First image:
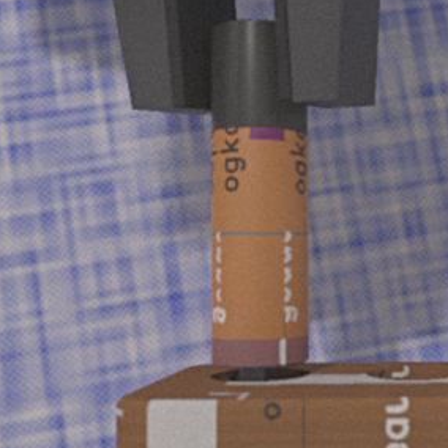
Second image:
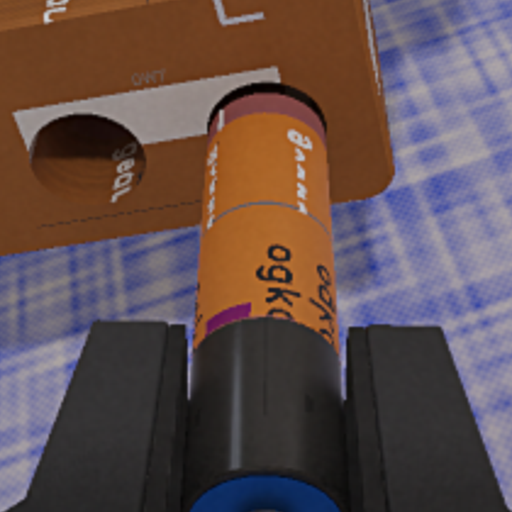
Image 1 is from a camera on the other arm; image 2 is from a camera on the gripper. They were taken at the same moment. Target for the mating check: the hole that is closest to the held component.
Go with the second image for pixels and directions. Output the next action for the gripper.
It's lined up and straight, so push it straight in.
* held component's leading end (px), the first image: [260, 362]
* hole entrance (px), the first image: [261, 374]
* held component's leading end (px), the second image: [266, 138]
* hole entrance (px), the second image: [266, 130]
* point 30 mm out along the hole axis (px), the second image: [265, 321]
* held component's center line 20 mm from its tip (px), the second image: [266, 259]
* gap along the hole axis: 1.8 mm
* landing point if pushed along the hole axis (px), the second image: [266, 129]
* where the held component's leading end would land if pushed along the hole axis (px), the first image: [260, 374]
